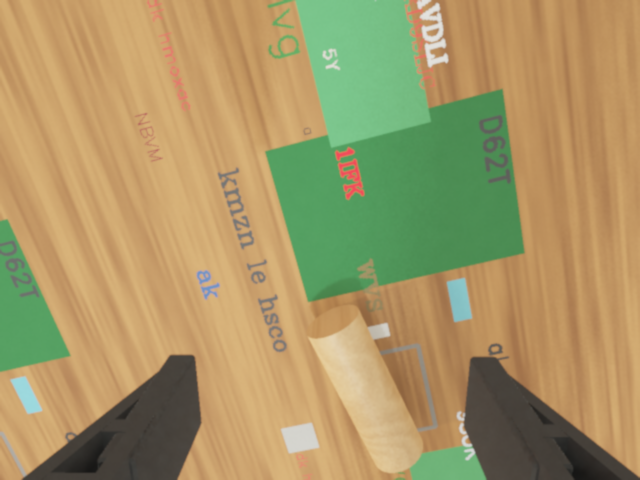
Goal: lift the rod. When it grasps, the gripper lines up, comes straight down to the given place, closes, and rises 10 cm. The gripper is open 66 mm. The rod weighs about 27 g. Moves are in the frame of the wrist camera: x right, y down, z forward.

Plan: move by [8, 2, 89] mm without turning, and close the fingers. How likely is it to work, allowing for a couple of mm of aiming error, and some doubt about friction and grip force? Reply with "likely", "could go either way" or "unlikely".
could go either way
